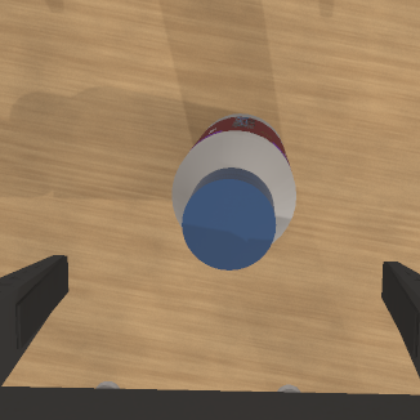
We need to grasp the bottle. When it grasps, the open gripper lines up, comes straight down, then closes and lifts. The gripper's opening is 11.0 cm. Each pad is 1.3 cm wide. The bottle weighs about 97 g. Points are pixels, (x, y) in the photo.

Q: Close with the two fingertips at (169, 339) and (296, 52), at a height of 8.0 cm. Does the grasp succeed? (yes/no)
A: yes
